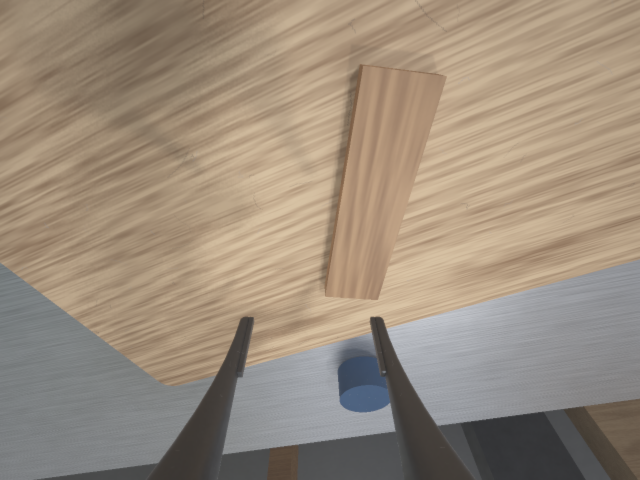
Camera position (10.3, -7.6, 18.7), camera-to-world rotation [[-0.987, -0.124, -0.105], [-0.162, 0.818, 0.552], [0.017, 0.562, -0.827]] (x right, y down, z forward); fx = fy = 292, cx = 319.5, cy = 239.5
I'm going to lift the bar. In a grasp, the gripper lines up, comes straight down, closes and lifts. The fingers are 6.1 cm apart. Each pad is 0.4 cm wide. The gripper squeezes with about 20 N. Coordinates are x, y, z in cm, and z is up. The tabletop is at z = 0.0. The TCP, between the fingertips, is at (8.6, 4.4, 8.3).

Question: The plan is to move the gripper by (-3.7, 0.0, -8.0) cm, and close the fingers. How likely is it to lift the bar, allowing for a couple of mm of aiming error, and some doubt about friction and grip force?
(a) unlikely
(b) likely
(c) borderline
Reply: b

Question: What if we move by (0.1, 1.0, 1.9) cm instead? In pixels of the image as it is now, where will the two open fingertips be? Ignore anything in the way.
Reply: (244, 362) and (368, 361)

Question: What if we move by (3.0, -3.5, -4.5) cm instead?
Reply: (217, 212) and (323, 212)
